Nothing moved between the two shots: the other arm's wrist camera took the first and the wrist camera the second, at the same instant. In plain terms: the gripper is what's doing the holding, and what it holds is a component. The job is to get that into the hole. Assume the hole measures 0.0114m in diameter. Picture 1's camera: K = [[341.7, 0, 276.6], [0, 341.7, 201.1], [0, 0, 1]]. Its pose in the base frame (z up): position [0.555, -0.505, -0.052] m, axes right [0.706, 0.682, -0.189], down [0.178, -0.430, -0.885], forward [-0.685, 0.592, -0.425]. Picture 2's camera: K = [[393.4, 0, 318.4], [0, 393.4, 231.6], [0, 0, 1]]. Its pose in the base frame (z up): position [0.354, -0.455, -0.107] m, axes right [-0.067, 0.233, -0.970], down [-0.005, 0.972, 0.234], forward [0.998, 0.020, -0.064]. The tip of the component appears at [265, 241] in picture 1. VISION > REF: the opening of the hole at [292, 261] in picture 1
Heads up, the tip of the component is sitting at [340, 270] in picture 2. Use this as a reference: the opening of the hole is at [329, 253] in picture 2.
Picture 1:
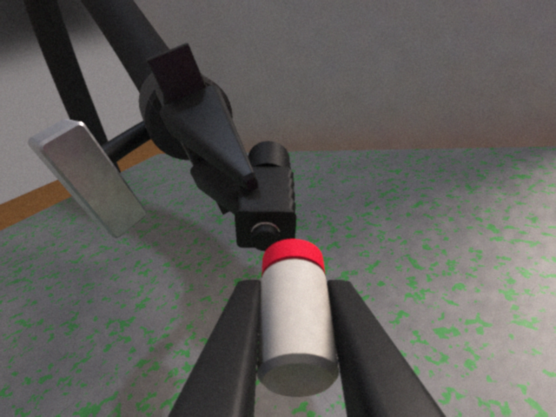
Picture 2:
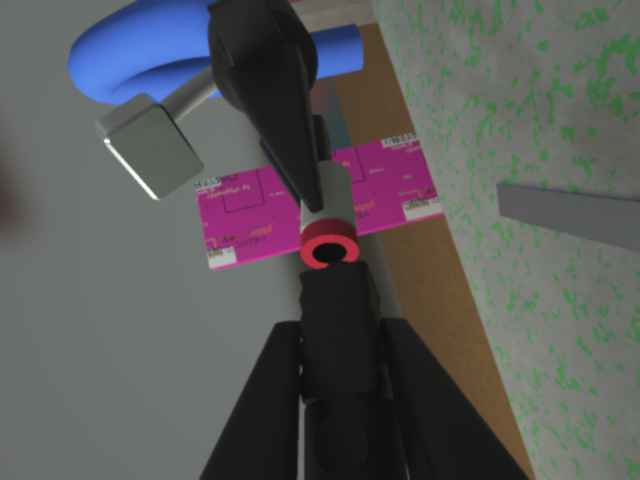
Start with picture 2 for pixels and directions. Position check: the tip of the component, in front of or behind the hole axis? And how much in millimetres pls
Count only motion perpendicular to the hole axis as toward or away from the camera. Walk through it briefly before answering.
Picture 2: tip at [340, 270], hole at [329, 253]
Picture 1: tip at [265, 241], hole at [292, 261]
Let g be the gap along the axis, d the offset away from picture 2's camera, and s the offset to the right in picture 2
s ≈ 3.1 mm
In picture 2 it looks 5.2 mm out along the axis: 0.8 g + 0.61 d - 0.01 s = 5.2
In picture 1 it looks -9.7 mm across the axis (right is positive): 0.99 d + 0.17 s = -9.7
Solving: g = 14.4 mm, d = -10.3 mm
Answer: 10.3 mm in front

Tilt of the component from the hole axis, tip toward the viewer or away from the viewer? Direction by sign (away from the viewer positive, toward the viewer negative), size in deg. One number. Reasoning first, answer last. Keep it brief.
If it were straight, the component would be seen about 55° from end-on
It's seen about 55° from end-on
Its back end leans 55 - 55 = 0°
Answer: 0
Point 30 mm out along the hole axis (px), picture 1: [290, 204]
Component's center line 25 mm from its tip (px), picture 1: [266, 200]
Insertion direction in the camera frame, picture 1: [0.00, 0.60, -0.80]
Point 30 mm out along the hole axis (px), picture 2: [334, 336]
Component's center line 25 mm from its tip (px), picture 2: [346, 353]
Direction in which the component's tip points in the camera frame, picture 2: [-0.02, -0.76, 0.65]
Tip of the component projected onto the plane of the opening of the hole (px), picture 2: [337, 232]
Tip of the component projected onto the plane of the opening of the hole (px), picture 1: [263, 272]

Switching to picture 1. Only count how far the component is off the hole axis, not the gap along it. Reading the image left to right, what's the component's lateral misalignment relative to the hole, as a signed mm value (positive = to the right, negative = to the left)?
-9.4 mm

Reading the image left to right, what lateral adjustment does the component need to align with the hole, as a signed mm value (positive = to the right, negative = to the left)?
+9.4 mm

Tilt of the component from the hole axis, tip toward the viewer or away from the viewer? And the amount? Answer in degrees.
0°
